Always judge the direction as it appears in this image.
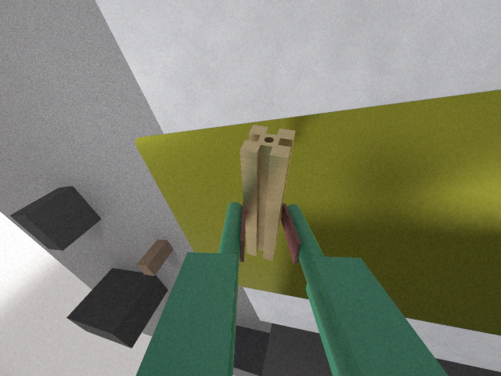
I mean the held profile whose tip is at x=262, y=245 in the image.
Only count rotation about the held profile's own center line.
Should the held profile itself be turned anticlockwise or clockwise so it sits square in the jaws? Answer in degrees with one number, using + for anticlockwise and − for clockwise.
+16
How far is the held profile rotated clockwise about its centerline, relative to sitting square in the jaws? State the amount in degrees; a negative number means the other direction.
+16
